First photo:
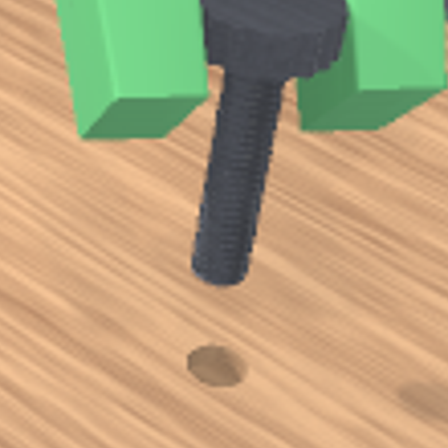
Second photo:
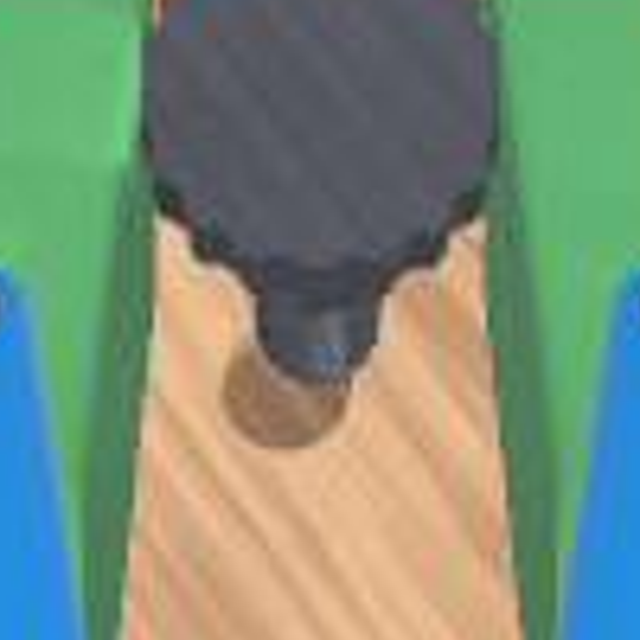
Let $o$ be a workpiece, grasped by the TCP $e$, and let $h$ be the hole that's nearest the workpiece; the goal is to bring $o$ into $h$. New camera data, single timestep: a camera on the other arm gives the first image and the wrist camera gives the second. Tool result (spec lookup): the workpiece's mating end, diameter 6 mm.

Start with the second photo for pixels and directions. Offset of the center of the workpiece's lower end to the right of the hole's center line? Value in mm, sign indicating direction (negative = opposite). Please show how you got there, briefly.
Lower end at (317,323), hole at (285,384)
Gap along the axis ≈ 12.6 mm
Pushed straight in, it lands at (317,406)
Its miss has a component of 32.0 px right
Scale that way ≈ 19.75 px/mm
Offset = 32.0 / 19.75 = 1.6 mm
Answer: 1.6

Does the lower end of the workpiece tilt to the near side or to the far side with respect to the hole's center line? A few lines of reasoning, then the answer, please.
If it were straight, the workpiece would be seen about 19° from end-on
It's seen about 16° from end-on
Its rear end leans 19 - 16 = 3° to the near side, so its lower end points to the far side
Answer: Far side

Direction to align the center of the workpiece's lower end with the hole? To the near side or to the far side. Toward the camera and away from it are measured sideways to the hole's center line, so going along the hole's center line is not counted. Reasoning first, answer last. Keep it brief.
The second photo: lower end at (317,323), hole at (285,384)
The first photo: lower end at (218,270), hole at (217,365)
Let g be the gap along the axis, d the offset away from the second photo's camera, and s the offset to the right in the second photo
s ≈ 1.6 mm
In the second photo it looks 2.7 mm out along the axis: 0.3 g + 0.95 d - 0.02 s = 2.7
In the first photo it looks 9.6 mm out along the axis: 0.75 g - 0.6 d - 0.28 s = 9.6
Solving: g = 12.5 mm, d = -1.1 mm
Answer: Far side
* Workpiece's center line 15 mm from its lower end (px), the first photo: (241,146)
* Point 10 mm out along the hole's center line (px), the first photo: (232,295)
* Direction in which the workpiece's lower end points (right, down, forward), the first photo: [-0.06, 0.77, 0.64]
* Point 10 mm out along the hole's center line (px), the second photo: (283,318)
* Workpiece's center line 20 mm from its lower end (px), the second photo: (319,179)
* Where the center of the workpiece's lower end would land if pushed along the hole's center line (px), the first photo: (199,359)

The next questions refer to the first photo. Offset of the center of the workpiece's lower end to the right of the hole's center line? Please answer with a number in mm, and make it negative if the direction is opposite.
-1.9

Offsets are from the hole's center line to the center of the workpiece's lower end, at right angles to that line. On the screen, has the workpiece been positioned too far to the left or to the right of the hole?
It has been positioned too far to the left.
